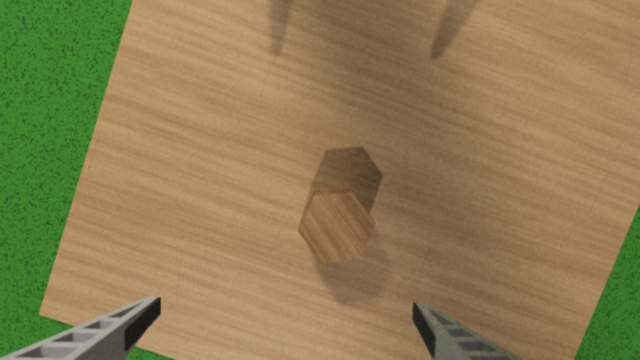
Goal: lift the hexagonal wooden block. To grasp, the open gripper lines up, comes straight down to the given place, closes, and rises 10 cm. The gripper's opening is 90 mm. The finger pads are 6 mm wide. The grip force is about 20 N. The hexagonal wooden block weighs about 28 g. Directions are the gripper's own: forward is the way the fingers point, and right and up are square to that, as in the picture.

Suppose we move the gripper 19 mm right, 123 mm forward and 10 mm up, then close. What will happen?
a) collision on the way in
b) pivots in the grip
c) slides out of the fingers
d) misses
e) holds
e

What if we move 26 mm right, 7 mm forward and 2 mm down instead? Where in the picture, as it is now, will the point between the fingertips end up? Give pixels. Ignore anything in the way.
(357, 306)

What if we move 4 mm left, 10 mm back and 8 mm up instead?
(272, 295)

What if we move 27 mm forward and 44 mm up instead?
(293, 180)

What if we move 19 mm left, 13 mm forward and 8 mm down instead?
(241, 314)

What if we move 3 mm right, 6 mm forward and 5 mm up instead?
(295, 288)

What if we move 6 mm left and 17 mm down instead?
(269, 353)

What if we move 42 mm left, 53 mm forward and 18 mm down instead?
(207, 299)

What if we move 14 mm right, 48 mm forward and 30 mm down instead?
(321, 330)
